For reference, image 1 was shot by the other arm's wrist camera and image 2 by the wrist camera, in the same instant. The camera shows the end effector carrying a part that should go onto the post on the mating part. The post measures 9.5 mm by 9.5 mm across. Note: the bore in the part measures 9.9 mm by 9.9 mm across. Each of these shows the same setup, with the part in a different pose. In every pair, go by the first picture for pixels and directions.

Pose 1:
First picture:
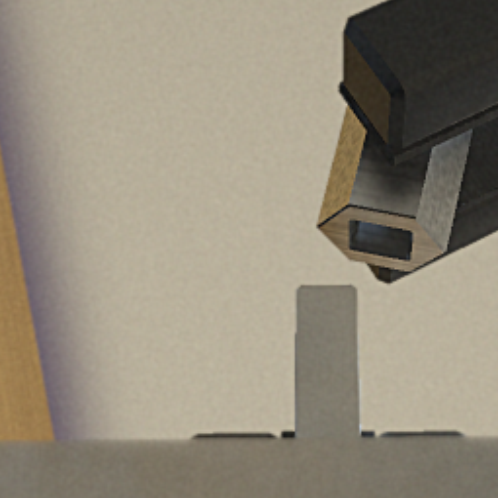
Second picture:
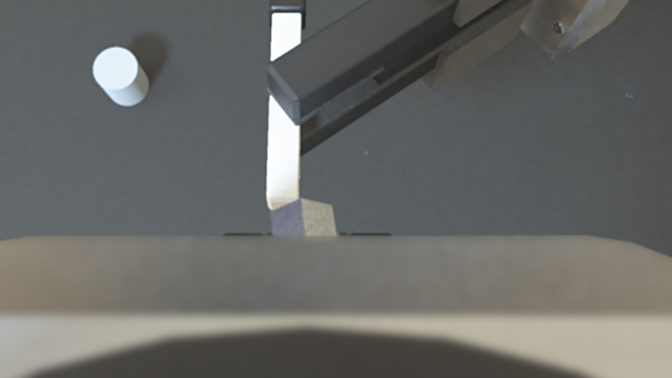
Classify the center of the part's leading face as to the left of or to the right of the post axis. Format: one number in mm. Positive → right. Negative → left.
8
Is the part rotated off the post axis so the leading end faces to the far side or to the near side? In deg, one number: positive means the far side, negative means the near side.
7
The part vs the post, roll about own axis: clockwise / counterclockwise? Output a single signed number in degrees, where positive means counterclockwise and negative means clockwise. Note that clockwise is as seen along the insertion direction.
0
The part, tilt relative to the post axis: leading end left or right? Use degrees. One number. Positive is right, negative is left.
-13

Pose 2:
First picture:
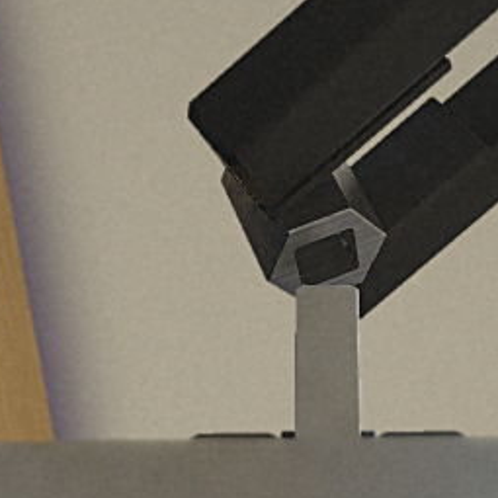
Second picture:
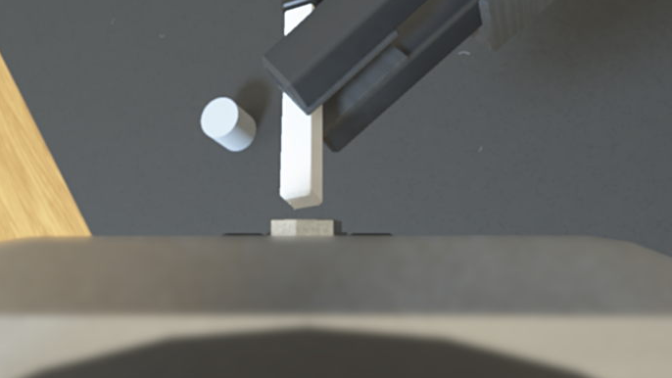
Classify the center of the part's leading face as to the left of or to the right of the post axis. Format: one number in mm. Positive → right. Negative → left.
0
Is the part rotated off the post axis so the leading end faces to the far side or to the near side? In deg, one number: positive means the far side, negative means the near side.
-9
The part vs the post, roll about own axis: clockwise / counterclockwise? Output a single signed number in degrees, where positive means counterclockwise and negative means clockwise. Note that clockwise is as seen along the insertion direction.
-6
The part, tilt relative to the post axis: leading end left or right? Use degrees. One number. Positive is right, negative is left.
20

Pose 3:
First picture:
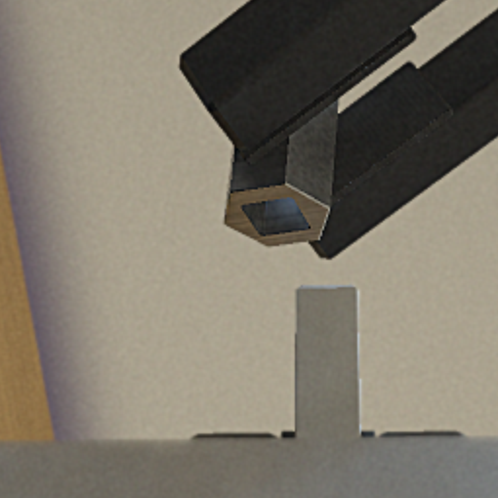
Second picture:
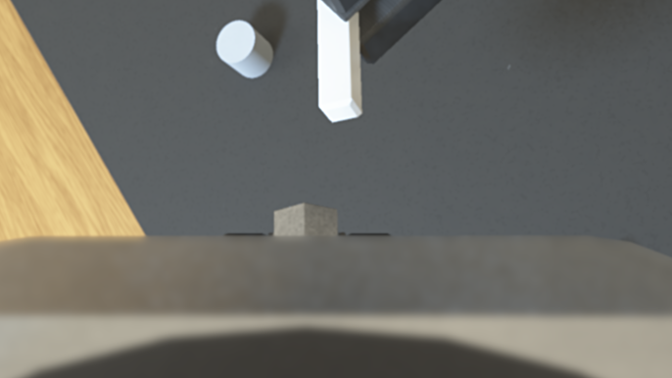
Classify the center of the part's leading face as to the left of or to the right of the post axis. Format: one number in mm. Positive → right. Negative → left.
-8
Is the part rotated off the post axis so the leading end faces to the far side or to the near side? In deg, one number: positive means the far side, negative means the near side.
2
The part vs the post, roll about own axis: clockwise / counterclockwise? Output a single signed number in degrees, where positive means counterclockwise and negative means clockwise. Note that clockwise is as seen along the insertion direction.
-19
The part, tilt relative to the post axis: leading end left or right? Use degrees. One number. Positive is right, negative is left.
-4

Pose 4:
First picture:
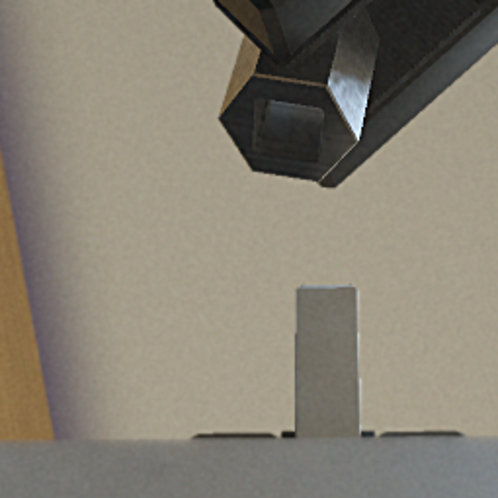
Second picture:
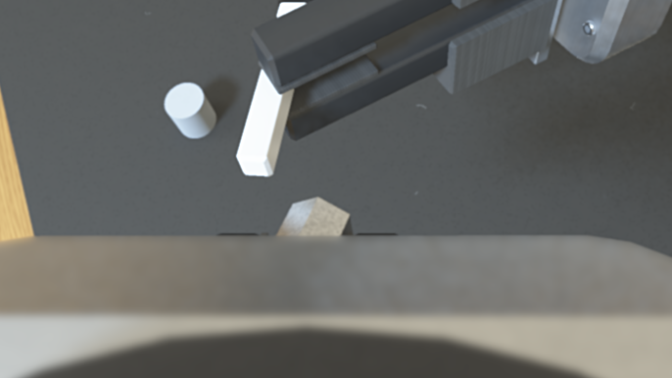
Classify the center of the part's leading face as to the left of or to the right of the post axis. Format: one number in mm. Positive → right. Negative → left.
-6
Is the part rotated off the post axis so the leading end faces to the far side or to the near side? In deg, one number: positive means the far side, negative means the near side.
-10
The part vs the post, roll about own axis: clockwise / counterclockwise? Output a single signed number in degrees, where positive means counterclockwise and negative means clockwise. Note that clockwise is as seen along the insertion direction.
4
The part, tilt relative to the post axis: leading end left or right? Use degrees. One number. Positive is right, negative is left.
-9

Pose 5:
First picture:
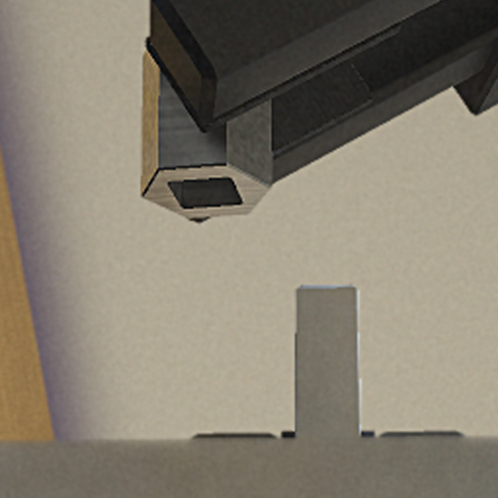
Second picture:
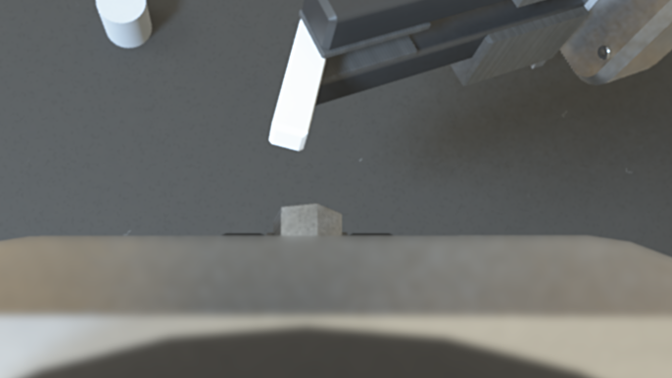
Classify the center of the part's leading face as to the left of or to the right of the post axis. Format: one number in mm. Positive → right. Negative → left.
-19
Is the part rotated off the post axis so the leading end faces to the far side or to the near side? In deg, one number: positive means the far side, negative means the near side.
12
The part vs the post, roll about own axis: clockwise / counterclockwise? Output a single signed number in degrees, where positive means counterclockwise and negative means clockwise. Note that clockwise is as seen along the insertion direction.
-7
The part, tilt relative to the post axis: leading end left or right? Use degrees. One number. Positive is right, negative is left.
1

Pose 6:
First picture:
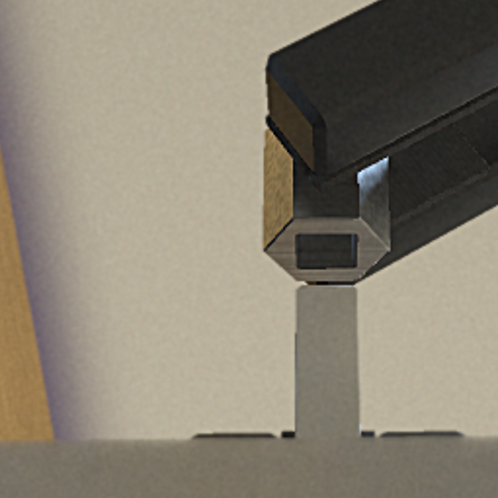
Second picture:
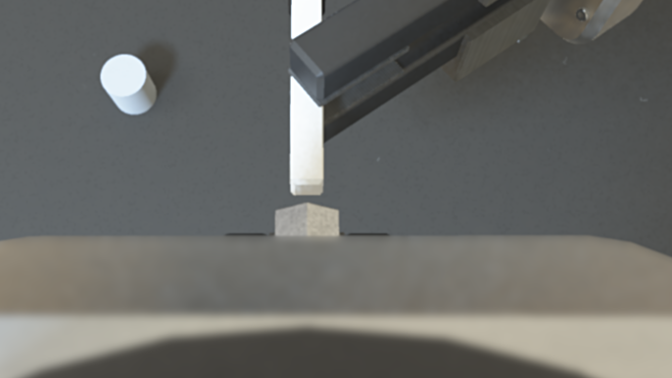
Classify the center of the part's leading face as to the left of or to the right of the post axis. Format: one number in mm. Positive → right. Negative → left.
0
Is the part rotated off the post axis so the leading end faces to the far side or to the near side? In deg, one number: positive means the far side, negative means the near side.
0
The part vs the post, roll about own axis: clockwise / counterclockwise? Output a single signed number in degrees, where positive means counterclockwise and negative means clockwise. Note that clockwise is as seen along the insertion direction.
0
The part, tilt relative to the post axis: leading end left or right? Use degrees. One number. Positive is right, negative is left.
0
